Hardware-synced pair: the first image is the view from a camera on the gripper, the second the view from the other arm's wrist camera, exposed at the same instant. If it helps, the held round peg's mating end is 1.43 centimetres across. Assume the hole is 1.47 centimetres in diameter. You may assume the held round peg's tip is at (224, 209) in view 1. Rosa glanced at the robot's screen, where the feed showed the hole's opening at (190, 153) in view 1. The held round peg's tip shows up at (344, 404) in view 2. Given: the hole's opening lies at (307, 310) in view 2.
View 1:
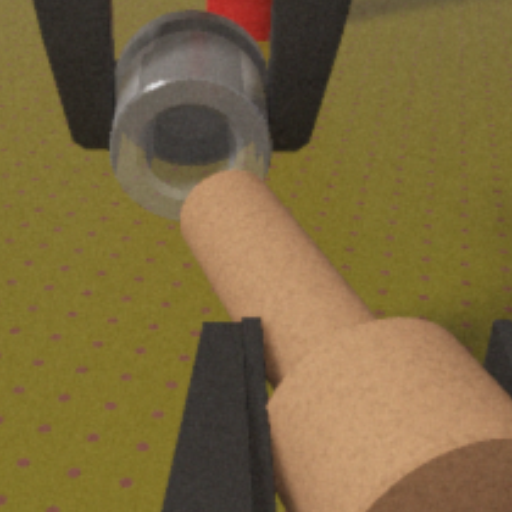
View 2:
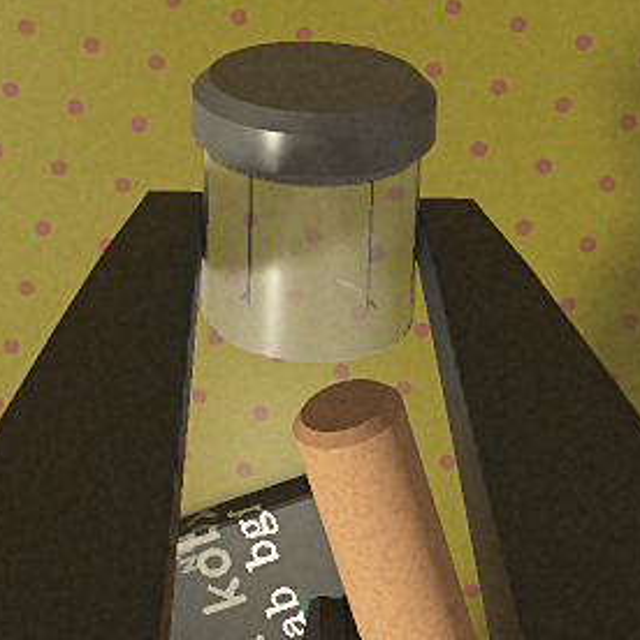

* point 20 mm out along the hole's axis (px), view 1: (189, 217)
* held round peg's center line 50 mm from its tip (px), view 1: (388, 445)
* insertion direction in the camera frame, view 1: [0.01, -0.48, 0.88]
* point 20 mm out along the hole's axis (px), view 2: (303, 456)
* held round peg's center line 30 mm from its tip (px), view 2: (408, 606)
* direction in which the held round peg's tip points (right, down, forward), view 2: [-0.29, -0.93, -0.22]
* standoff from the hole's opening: 13.9 mm
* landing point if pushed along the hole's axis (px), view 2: (348, 303)
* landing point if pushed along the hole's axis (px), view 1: (222, 166)
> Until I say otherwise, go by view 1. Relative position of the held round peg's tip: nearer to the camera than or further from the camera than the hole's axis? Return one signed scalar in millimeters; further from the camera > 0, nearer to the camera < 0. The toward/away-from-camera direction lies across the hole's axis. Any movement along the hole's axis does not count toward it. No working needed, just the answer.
+2.3
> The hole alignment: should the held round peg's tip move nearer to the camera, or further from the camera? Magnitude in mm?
nearer, 2.3 mm
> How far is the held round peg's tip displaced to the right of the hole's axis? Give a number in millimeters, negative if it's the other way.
+5.0
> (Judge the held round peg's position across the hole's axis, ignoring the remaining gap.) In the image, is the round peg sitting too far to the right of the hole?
Yes
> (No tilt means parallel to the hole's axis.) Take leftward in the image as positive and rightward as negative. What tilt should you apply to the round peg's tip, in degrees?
-18°
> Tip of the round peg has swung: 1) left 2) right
1
